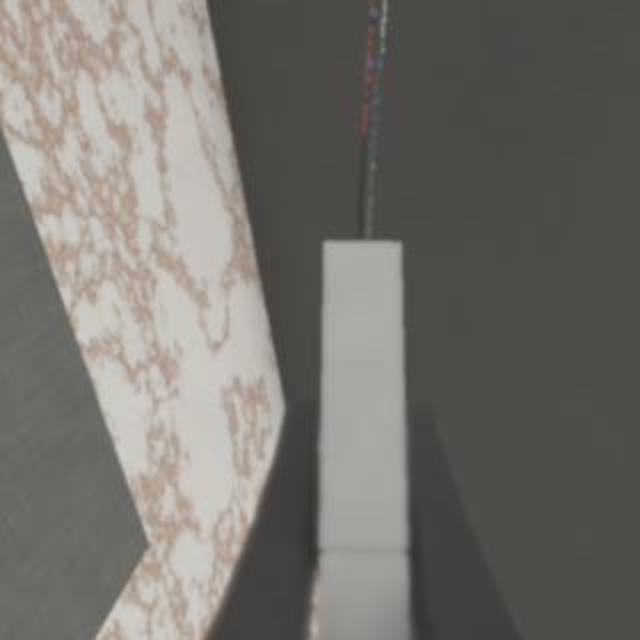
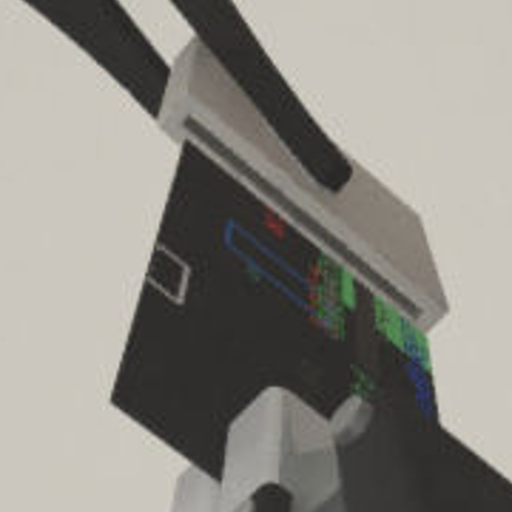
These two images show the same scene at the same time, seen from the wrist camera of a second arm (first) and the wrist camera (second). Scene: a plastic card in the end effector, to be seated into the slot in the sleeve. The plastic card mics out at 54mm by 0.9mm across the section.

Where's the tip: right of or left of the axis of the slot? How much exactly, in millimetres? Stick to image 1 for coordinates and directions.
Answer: 0 mm

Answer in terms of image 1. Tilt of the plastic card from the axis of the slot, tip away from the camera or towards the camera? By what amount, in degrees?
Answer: 0°

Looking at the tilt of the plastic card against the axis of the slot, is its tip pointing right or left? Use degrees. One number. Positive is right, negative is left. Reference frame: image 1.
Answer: -3

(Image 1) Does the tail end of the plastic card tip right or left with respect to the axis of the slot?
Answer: right

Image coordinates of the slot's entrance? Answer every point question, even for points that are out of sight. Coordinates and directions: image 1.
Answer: [360, 367]

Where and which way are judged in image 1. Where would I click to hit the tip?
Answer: [359, 304]

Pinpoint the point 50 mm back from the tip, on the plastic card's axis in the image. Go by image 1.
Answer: [377, 44]

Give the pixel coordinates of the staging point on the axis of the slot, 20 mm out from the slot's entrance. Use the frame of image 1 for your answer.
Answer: [360, 248]

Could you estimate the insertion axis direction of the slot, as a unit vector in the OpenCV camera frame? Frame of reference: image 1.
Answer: [0.02, 0.94, -0.34]

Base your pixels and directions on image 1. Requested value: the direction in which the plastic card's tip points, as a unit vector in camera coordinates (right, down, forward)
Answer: [-0.04, 0.94, -0.34]

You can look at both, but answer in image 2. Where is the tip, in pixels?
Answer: [309, 242]

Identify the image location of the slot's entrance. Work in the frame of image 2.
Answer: [307, 222]

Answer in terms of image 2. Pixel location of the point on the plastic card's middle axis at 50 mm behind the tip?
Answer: [306, 385]

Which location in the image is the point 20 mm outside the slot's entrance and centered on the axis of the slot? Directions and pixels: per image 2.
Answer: [310, 262]

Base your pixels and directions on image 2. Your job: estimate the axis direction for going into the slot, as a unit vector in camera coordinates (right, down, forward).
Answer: [0.00, -0.44, 0.90]

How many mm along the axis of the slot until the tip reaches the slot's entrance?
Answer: 10 mm

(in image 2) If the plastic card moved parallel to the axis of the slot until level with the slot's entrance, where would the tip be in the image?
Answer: [307, 222]

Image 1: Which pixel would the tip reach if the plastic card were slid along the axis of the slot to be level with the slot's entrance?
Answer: [360, 367]

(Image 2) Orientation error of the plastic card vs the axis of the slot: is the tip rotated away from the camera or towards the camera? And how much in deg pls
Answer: towards, 2°

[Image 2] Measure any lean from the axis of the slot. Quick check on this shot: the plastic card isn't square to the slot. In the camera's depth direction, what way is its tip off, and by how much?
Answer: Toward the camera, 2°
